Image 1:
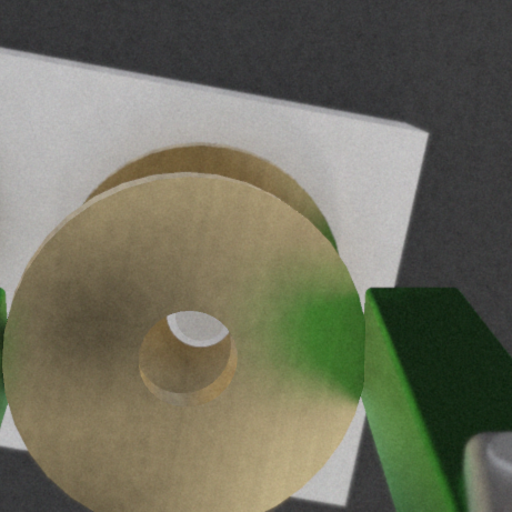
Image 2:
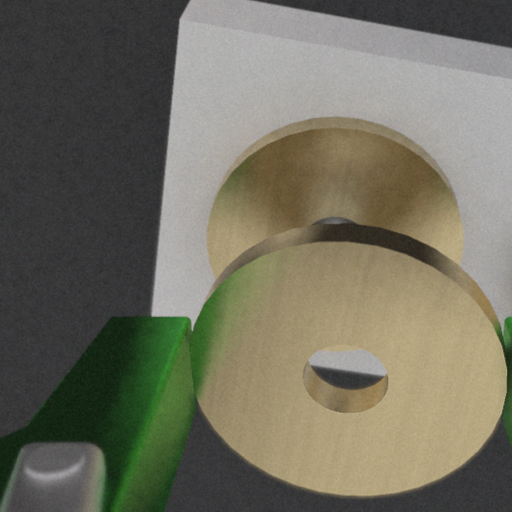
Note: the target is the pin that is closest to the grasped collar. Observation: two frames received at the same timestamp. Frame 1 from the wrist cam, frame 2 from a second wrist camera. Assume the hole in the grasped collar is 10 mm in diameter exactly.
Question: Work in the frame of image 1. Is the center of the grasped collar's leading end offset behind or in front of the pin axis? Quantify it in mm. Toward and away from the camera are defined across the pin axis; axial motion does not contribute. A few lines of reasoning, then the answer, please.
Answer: Image 1: leading end at (183, 347), pin at (201, 316)
Image 2: leading end at (349, 357), pin at (334, 298)
Let g be the gap along the axis, d the offset away from image 1's camera, and s the offset to the right in image 1
s ≈ -2.0 mm
In image 1 it looks 3.1 mm out along the axis: 0.26 g + 0.96 d + 0.03 s = 3.1
In image 2 it looks 7.0 mm out along the axis: 0.54 g - 0.84 d + 0.04 s = 7.0
Solving: g = 12.8 mm, d = -0.2 mm
Answer: In front, 0.2 mm
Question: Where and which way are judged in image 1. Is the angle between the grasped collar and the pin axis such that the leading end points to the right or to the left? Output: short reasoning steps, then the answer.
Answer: Leading end at (183, 347)
10 mm back along its center line: (194, 376)
If it were straight, that would be at (183, 378)
The difference has a component of 11.2 px to the right
At about 10.53 px/mm, that's 11.2 / 10.53 = 1.1 mm
Its tail end leans asin(1.1 / 10) = 6° that way, so its leading end points to the left
Answer: Left
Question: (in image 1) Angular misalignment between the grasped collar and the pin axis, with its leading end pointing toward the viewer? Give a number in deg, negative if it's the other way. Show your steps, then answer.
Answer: If it were straight, the grasped collar would be seen about 17° from end-on
It's seen about 17° from end-on
Its tail end leans 17 - 17 = 0°
Answer: 0
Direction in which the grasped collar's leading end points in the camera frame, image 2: [0.11, -0.51, 0.85]
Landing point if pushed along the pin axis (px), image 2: (349, 298)
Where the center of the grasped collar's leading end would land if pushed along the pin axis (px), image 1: (183, 315)
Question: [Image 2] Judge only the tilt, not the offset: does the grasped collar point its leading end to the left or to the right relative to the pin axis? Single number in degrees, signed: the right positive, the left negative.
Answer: 6
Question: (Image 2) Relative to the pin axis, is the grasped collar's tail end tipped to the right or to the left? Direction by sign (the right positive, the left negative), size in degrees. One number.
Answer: -6
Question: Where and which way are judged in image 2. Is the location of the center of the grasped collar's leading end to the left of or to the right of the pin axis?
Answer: Right
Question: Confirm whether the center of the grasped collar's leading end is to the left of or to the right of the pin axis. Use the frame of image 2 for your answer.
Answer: Right
